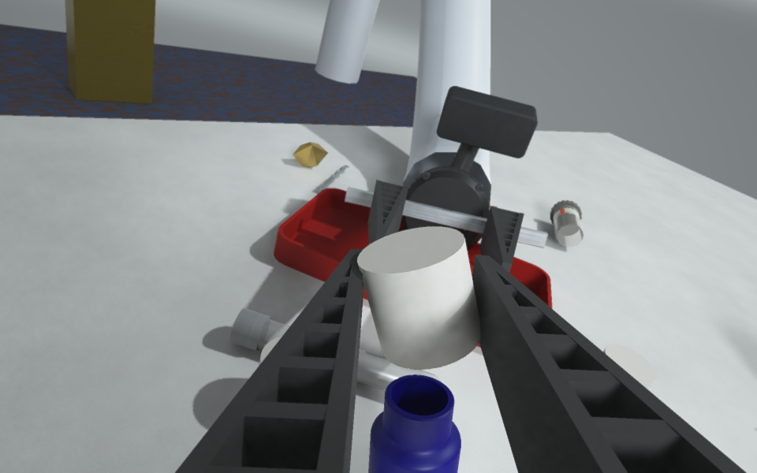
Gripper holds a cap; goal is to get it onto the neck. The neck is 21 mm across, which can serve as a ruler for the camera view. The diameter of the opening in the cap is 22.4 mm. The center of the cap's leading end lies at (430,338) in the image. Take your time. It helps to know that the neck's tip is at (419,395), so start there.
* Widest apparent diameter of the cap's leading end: 101 px
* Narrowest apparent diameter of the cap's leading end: 57 px
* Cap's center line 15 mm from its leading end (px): (419,288)
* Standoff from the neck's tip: 26.2 mm
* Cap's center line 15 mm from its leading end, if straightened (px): (436,286)
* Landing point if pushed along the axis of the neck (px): (422,418)
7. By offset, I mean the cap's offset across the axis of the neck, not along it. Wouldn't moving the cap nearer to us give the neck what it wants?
No
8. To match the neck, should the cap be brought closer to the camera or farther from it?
Farther
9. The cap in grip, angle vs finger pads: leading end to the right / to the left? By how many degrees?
16° right
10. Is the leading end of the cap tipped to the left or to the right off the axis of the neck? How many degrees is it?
16° right
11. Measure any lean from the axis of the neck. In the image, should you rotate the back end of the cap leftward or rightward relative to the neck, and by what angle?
Rightward, 16°
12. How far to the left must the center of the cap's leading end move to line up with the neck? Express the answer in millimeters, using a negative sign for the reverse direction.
+1.5
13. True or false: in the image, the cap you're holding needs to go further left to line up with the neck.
True
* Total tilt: 16°
